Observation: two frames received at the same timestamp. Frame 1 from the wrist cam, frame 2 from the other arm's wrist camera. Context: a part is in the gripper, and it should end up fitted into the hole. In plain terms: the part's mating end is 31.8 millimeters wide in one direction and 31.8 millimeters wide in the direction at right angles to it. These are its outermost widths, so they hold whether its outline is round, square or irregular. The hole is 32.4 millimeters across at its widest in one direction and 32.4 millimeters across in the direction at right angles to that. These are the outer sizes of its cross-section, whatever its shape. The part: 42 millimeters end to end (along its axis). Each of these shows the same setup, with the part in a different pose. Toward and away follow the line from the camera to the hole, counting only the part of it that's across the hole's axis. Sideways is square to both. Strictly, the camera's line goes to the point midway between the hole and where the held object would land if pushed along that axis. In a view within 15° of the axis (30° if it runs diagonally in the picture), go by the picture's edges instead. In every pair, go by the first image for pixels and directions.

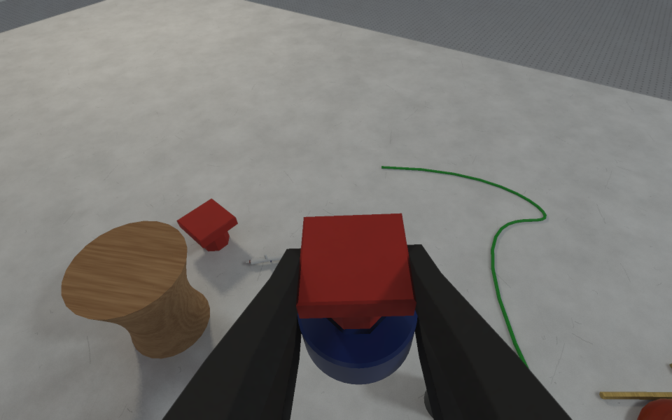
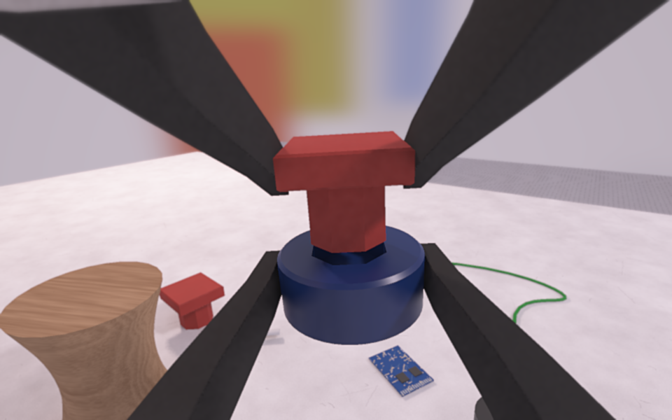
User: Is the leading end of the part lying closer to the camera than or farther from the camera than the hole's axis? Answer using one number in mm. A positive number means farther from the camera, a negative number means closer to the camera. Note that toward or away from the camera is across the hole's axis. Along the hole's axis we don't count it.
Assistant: 0

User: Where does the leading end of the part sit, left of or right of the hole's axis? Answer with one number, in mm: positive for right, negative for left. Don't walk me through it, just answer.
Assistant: 0
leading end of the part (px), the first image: [355, 300]

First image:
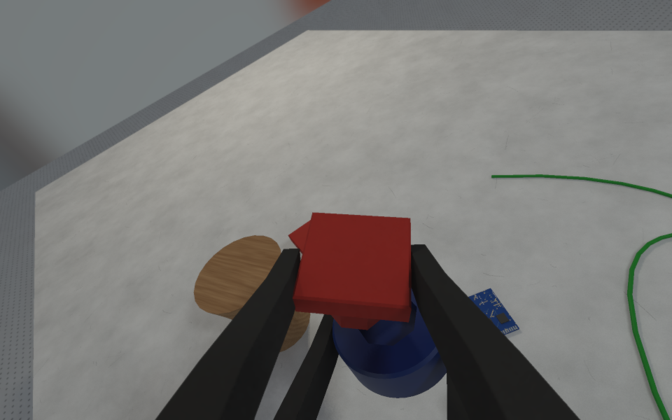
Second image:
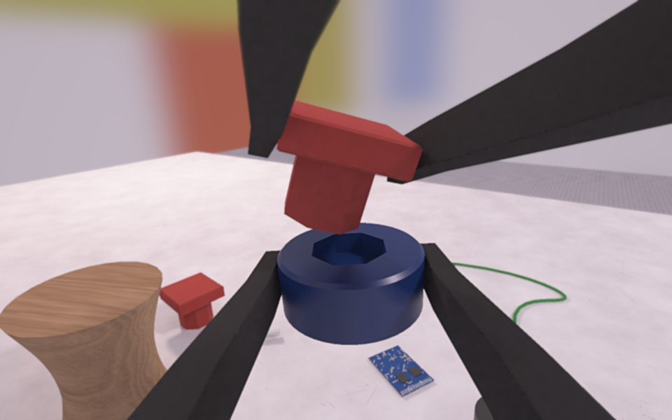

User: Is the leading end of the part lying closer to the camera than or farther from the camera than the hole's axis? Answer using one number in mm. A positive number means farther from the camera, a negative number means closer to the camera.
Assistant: 6

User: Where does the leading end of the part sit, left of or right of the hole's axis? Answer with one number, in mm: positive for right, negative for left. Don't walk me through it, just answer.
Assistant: -9
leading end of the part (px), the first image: [357, 300]

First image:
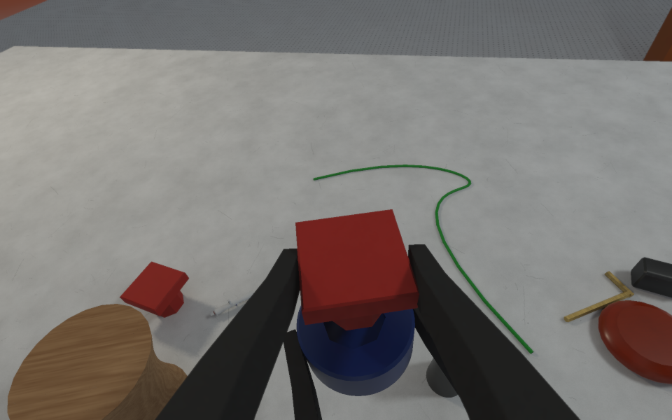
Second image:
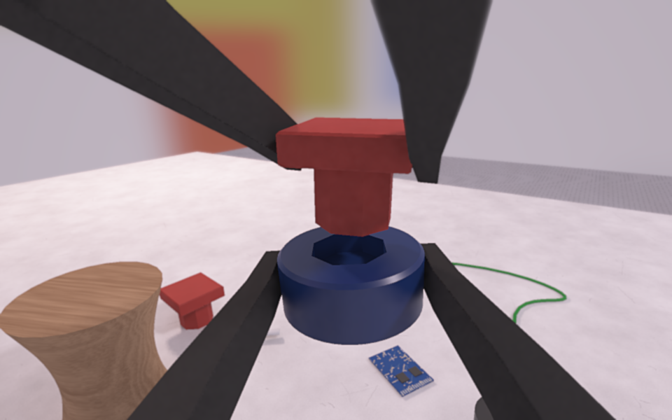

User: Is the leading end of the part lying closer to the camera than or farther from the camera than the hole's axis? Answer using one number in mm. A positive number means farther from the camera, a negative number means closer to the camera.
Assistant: 4

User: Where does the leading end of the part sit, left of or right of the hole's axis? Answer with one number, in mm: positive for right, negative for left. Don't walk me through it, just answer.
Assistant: 2
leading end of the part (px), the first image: [354, 300]
